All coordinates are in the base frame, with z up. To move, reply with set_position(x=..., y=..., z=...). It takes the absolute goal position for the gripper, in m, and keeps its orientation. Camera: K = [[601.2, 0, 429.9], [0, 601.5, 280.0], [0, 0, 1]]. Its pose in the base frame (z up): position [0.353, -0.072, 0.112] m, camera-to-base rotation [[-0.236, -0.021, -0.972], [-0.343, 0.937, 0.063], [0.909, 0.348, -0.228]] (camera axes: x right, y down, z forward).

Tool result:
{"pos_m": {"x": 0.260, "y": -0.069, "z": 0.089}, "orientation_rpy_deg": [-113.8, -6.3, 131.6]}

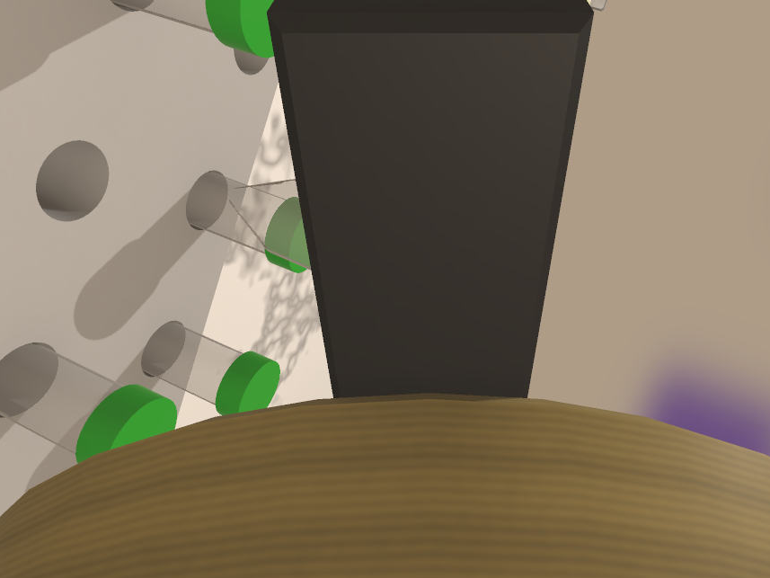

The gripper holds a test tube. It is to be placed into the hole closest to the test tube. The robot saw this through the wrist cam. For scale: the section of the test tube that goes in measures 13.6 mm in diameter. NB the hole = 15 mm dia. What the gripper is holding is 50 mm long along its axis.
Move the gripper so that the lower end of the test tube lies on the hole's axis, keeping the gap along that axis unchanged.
set_position(x=0.269, y=-0.062, z=0.089)

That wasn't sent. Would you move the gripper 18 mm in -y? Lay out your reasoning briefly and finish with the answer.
Now at {"x": 0.260, "y": -0.069, "z": 0.089}
Move by {"x": 0.000, "y": -0.018, "z": 0.000}
x: 0.260 + 0.000 = 0.260
y: -0.069 - 0.018 = -0.087
z: 0.089 + 0.000 = 0.089
So: set_position(x=0.260, y=-0.087, z=0.089)

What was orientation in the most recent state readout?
[-113.8, -6.3, 131.6]
